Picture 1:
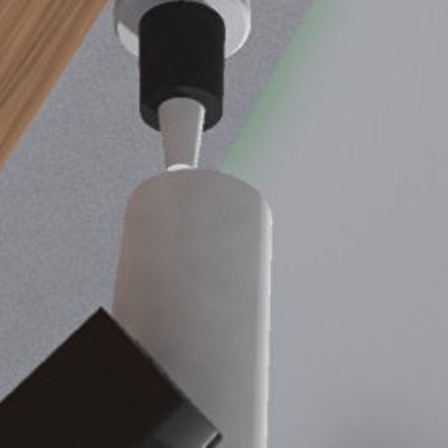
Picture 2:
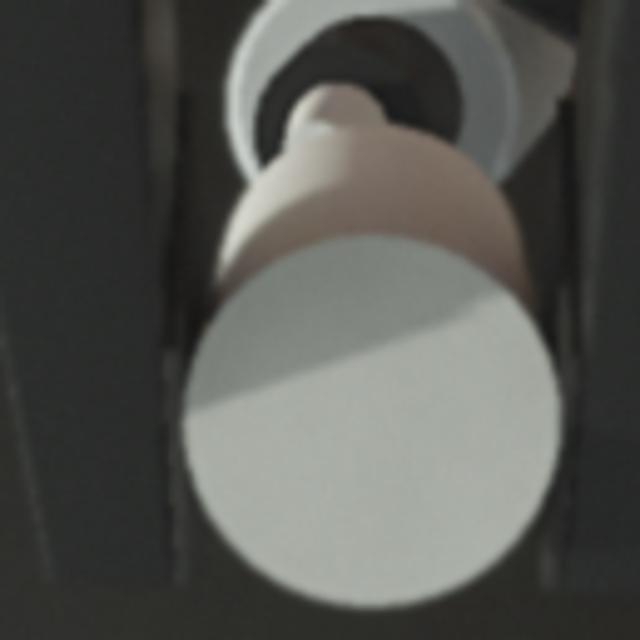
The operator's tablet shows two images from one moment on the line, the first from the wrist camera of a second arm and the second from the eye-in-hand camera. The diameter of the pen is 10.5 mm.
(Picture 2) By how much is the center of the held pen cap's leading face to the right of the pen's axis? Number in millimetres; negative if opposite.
4.3
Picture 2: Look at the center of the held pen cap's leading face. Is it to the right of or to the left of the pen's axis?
Right
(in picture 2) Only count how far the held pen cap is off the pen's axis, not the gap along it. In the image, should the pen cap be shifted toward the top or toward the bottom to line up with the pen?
Toward the top
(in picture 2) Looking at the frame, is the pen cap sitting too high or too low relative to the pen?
Too low
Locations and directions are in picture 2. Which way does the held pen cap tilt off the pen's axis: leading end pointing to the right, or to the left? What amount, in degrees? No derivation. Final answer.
Left, 8°
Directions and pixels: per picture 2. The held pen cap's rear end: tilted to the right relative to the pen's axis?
Yes
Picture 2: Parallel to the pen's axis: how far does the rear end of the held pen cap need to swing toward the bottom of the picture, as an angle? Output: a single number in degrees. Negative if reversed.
0
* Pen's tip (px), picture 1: x=180, y=172
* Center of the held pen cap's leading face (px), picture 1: x=198, y=214
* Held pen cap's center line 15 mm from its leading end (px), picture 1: x=187, y=348
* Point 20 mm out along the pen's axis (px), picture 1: x=179, y=348
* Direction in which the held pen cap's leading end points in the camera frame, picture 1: [0.08, -0.63, 0.77]
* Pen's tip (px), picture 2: x=314, y=152
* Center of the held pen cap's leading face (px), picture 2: x=373, y=273
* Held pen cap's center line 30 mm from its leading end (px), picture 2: x=372, y=391
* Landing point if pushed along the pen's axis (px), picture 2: x=398, y=246
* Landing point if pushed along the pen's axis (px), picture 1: x=198, y=139
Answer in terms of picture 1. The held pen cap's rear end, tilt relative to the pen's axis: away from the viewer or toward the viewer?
Toward
